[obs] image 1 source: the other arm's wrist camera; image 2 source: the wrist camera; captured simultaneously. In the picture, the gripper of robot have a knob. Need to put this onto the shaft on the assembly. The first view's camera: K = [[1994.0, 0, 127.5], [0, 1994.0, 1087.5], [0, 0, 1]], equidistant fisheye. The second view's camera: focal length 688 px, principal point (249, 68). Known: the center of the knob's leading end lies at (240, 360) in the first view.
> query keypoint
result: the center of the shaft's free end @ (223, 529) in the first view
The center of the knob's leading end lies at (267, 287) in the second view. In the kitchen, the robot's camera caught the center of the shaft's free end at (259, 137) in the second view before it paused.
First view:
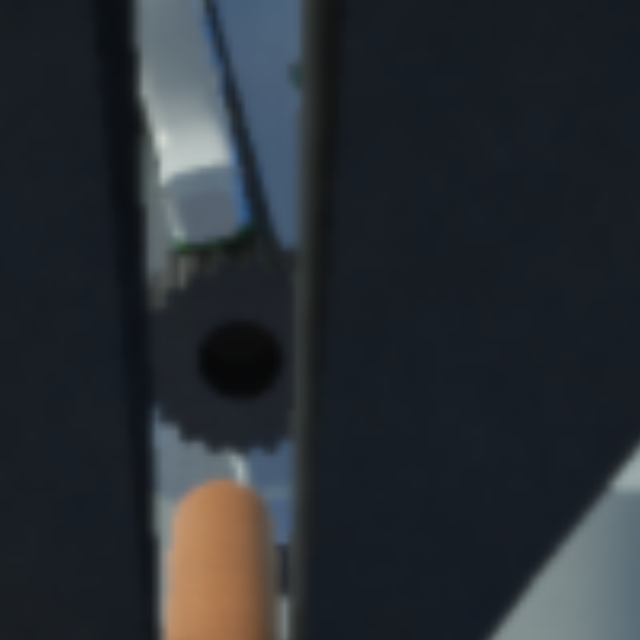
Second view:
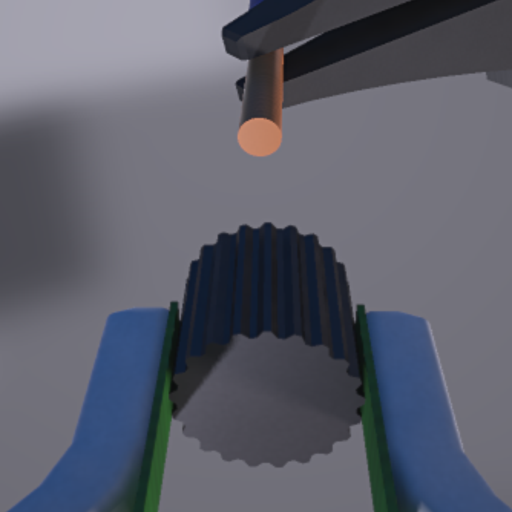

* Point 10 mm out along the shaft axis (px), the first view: (223, 491)
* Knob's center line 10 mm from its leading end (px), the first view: (236, 335)
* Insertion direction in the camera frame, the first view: [-0.04, 0.58, -0.81]
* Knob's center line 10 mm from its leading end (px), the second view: (266, 348)
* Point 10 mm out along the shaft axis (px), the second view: (257, 165)
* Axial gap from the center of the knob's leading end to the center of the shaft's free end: 43 mm
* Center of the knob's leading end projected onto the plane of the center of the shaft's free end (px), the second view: (274, 126)
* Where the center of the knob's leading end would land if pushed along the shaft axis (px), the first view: (245, 492)
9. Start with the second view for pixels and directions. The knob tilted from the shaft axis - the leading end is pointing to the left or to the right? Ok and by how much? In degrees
1° left
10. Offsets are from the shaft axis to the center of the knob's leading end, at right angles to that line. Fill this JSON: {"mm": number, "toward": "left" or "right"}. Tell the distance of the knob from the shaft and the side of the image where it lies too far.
{"mm": 3, "toward": "right"}
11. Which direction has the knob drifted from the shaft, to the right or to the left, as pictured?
It has drifted to the right.
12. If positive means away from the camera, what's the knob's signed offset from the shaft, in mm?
-3 mm
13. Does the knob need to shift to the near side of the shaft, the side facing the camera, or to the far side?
far
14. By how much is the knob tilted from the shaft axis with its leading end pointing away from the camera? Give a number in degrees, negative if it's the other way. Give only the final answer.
-1
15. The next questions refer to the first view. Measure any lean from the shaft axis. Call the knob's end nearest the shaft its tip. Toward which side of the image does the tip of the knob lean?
Right
